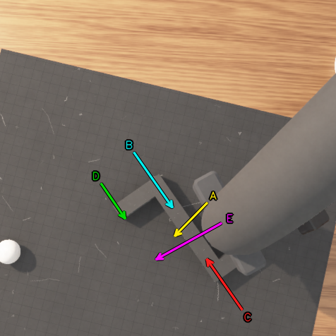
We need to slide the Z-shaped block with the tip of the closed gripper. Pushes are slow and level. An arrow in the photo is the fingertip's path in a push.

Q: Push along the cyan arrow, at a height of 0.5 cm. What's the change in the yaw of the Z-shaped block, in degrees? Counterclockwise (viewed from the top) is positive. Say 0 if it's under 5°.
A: 0
